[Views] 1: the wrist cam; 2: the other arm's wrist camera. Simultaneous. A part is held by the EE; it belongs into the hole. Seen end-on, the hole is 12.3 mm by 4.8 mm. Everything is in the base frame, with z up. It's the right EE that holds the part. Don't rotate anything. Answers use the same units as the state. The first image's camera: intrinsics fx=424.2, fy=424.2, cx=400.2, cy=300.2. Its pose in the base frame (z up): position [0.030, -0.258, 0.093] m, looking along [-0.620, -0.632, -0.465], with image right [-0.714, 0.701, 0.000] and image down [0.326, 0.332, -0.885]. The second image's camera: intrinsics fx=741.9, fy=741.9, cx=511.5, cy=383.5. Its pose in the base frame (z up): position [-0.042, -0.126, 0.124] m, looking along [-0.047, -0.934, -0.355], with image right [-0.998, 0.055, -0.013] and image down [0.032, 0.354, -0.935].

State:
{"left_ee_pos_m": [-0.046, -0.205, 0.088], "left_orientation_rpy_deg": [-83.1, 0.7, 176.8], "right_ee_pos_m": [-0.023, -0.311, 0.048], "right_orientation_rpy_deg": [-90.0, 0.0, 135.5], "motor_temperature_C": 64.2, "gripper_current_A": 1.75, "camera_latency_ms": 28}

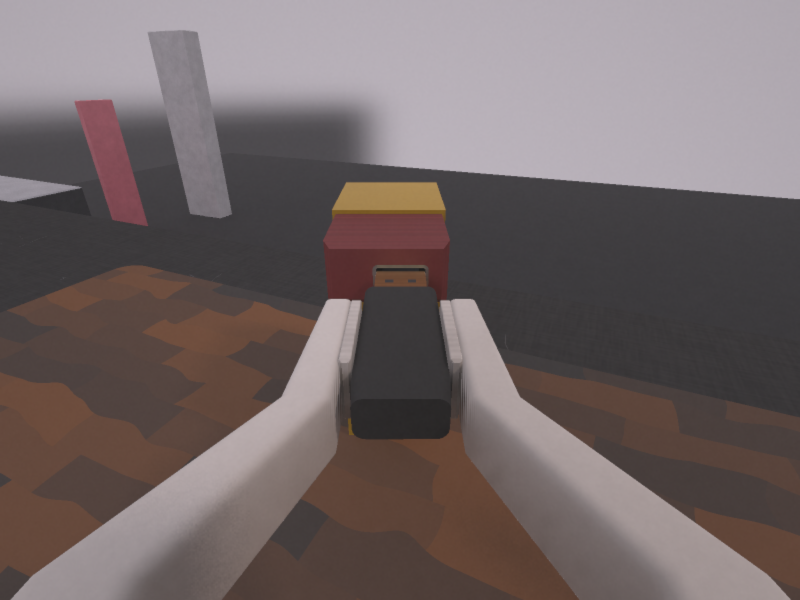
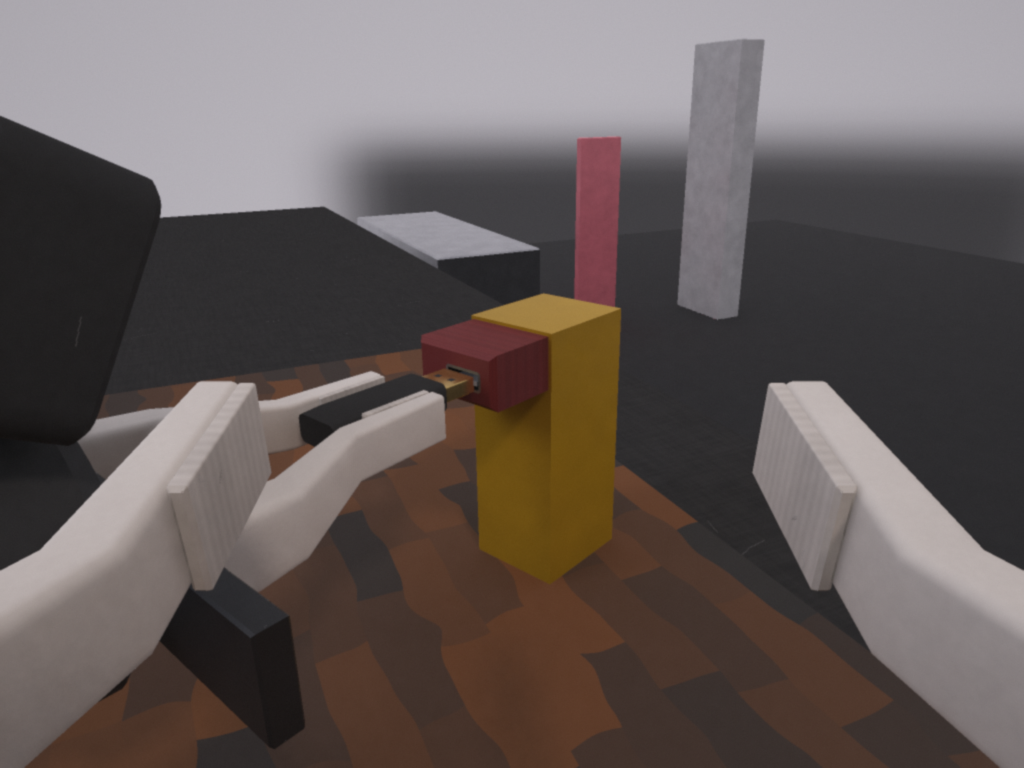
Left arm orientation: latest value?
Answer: [-83.1, 0.7, 176.8]

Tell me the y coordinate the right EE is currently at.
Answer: -0.311 m

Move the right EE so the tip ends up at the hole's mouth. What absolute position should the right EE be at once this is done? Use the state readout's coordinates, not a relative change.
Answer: [-0.024, -0.312, 0.048]
